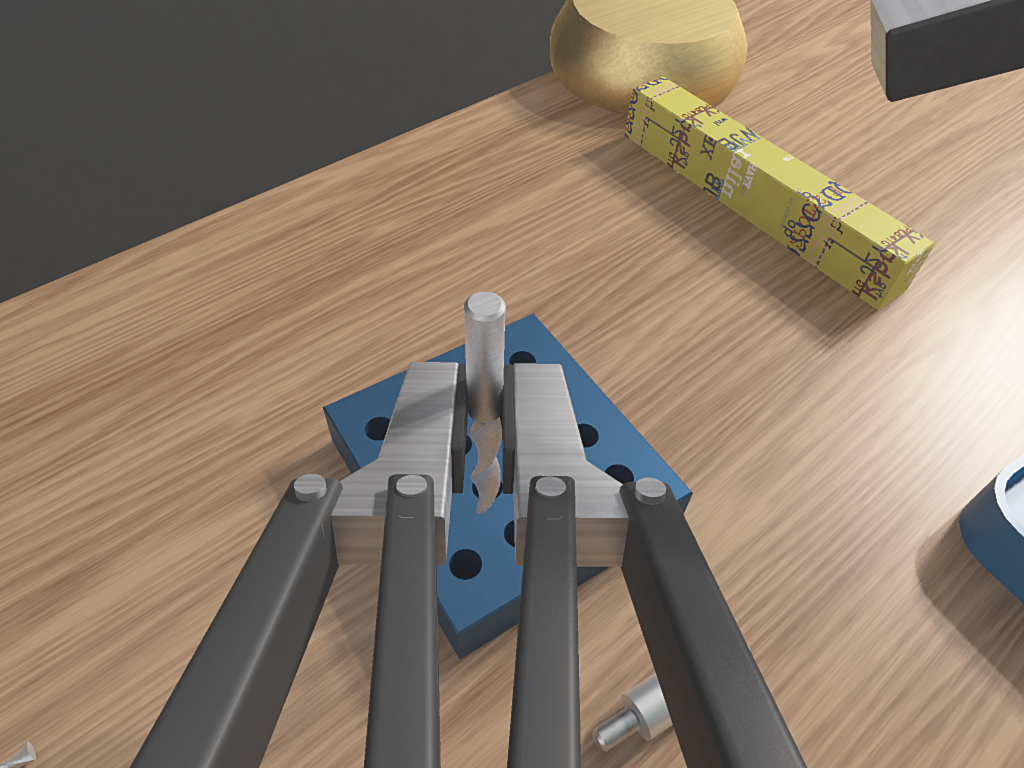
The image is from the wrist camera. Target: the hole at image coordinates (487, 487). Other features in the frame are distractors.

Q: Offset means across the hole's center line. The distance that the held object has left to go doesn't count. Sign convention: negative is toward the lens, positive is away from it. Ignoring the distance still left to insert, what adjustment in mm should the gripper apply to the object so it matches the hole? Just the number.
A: 14.2
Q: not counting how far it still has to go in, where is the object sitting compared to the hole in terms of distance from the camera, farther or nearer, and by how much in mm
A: nearer, 14.2 mm
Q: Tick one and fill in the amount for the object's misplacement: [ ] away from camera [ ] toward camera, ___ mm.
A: Toward camera, 14.2 mm
